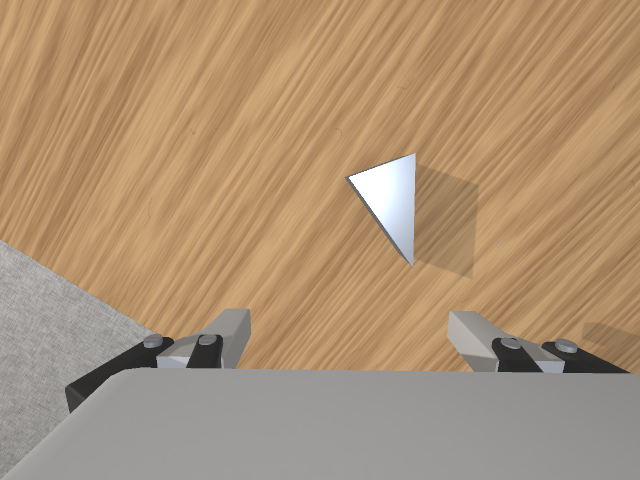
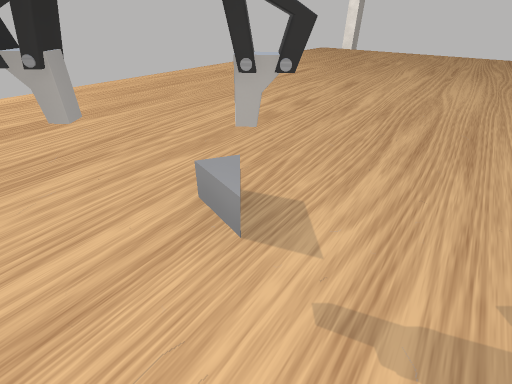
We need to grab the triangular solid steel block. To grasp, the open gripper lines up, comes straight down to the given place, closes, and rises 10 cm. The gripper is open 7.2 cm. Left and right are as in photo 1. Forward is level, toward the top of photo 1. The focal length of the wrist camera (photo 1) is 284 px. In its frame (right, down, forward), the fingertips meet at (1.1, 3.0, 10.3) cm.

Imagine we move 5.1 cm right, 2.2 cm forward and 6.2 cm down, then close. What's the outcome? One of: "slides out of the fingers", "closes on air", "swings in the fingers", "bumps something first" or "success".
success

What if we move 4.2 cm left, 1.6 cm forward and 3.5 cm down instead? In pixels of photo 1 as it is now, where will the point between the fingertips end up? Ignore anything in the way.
(254, 254)

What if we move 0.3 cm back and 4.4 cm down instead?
(341, 285)

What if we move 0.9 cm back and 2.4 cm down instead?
(343, 315)

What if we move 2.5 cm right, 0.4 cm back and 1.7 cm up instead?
(433, 361)
